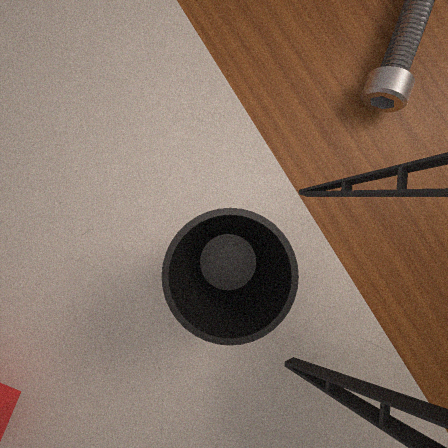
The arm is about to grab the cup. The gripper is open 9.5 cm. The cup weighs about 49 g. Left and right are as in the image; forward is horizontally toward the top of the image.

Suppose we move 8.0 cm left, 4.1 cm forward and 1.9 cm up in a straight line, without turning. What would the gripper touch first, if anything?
The cup
